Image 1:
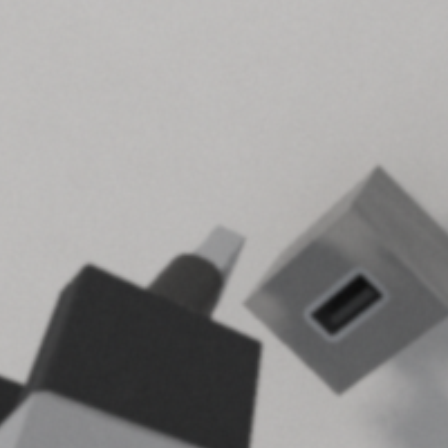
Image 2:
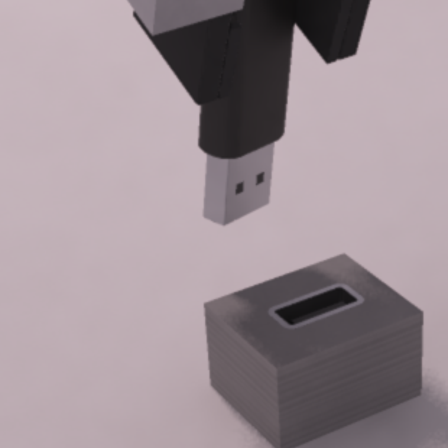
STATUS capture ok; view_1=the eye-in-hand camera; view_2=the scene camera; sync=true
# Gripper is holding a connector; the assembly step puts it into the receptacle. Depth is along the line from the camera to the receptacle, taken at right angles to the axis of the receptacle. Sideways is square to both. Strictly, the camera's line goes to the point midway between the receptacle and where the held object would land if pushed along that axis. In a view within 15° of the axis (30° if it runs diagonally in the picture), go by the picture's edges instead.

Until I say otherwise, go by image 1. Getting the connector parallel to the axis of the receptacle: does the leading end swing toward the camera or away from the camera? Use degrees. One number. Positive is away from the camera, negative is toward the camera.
-7
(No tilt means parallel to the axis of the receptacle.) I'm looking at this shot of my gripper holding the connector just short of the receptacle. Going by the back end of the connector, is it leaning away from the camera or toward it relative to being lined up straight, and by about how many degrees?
Toward the camera, 7°
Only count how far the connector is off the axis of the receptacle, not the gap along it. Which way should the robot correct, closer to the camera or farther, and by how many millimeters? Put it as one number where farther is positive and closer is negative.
+0.6 mm
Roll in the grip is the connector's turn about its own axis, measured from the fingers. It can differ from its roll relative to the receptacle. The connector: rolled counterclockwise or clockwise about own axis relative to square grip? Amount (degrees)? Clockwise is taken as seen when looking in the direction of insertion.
Counterclockwise, 21 degrees
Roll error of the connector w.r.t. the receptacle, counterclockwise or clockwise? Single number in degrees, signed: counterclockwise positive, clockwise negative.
21
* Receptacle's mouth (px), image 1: x=346, y=305
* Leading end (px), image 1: x=219, y=264
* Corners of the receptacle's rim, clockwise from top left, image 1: x=308, y=314, x=360, y=271, x=385, y=295, x=332, y=337
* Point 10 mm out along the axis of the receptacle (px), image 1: x=324, y=345
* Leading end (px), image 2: x=236, y=211
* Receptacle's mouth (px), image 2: x=316, y=305
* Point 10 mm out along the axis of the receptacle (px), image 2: x=314, y=250
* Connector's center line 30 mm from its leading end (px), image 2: x=250, y=30
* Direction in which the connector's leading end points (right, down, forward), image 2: [-0.09, 0.84, 0.53]
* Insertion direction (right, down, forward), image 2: [0.03, 0.82, 0.58]
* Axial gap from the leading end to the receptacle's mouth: 9.5 mm
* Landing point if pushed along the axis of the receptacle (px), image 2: x=239, y=261
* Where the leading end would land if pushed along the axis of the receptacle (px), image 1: x=247, y=231
